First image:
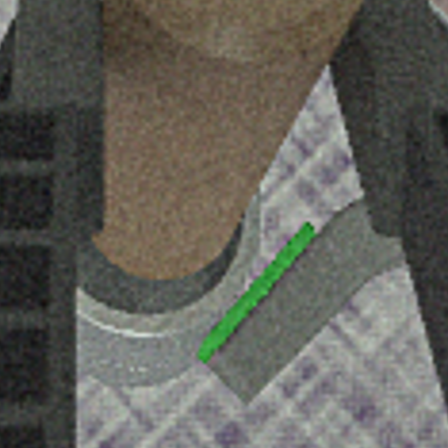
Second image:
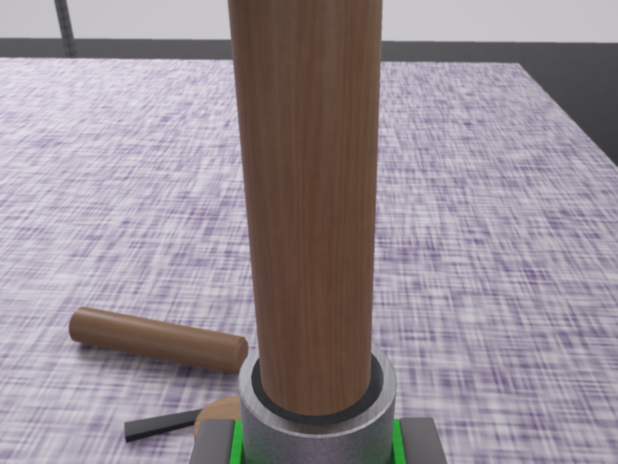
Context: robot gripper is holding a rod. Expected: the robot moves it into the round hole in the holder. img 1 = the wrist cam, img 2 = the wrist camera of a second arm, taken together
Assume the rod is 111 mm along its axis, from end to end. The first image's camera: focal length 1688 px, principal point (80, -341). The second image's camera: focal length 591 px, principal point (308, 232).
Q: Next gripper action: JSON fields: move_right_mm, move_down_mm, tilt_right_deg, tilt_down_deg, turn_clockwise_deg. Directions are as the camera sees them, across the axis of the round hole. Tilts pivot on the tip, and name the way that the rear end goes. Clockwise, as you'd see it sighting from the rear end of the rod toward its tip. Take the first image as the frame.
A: {"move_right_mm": -1.9, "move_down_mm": 1.5, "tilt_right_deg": -1, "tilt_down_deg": 0, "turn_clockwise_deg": 0}
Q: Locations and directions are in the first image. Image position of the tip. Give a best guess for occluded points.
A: (158, 198)
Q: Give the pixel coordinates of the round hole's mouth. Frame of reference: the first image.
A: (145, 210)
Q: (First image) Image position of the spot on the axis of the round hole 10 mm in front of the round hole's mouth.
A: (147, 195)
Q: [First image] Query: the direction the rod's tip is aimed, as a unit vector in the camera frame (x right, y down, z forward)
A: [-0.03, 0.49, 0.87]
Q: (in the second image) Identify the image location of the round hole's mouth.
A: (317, 374)
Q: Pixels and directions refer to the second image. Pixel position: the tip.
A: (315, 381)
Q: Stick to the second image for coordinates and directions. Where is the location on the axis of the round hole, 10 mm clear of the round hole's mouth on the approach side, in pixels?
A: (317, 336)
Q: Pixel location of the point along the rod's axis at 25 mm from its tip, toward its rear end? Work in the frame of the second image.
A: (312, 279)
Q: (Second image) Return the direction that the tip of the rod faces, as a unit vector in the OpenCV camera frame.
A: [0.03, 0.87, 0.49]
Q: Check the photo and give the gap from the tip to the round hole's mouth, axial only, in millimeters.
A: 0.4
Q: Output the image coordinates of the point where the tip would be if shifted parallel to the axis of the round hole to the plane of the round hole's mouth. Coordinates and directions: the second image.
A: (315, 382)
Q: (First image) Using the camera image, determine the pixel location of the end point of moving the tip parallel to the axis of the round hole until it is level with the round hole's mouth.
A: (158, 199)
